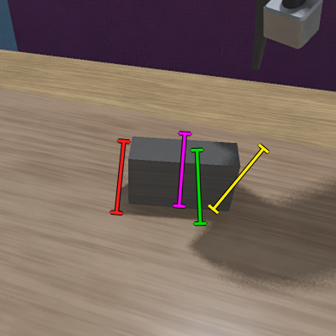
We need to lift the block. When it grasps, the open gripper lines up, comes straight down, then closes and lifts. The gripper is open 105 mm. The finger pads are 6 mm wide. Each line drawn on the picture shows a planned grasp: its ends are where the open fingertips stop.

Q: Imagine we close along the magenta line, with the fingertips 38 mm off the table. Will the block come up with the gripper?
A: Yes
